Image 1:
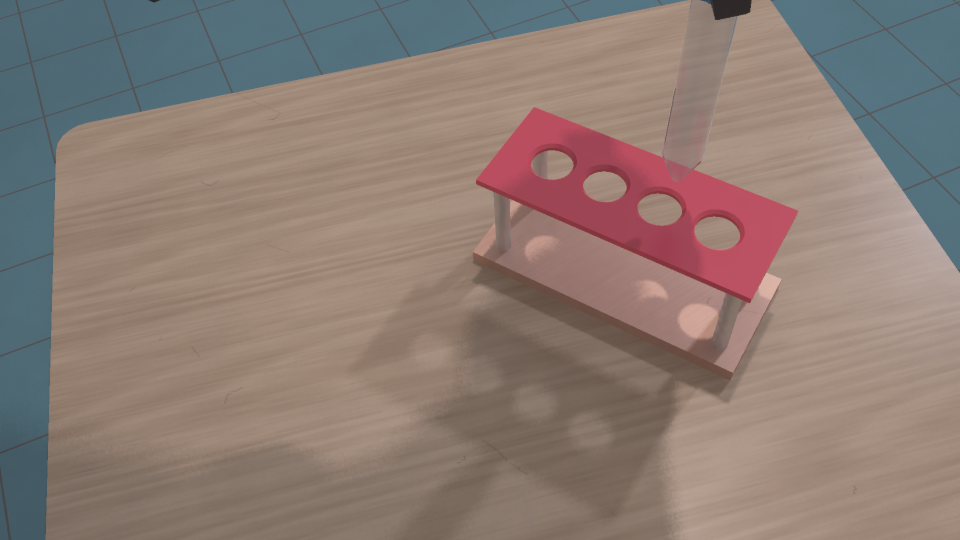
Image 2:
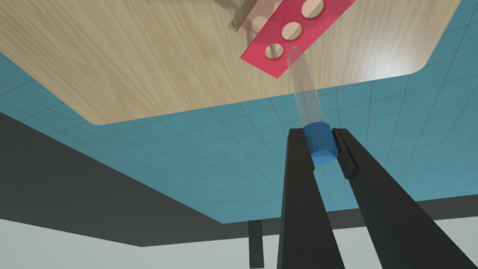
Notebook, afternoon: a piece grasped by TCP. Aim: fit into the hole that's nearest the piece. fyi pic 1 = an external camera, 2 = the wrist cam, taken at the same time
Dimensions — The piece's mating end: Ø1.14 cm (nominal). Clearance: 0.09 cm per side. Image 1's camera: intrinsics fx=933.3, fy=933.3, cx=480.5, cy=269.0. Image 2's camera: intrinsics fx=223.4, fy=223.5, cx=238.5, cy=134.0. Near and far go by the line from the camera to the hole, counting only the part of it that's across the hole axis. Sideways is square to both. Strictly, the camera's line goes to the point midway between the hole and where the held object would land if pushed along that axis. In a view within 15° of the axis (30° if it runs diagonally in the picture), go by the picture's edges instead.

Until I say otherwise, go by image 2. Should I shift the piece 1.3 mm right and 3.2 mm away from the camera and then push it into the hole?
Not yet. That move goes the wrong way. Move the piece 1.3 mm right and 3.2 mm towards the camera. Then guide it straight in.
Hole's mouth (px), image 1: (660,205)
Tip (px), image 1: (677,178)
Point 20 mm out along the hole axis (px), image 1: (668,159)
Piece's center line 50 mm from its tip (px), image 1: (708,37)
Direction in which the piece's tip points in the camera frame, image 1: [0.02, 0.60, 0.80]
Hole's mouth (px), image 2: (292,32)
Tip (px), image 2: (293,47)
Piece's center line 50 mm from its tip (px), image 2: (308,107)
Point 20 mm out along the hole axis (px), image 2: (296,50)
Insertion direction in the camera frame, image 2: [-0.01, -0.82, 0.57]
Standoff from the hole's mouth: 11.7 mm
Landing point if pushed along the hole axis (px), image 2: (291,37)
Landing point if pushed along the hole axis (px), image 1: (672,205)
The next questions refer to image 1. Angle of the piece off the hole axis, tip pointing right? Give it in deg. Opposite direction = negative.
-1
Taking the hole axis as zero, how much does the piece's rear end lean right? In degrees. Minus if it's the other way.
1
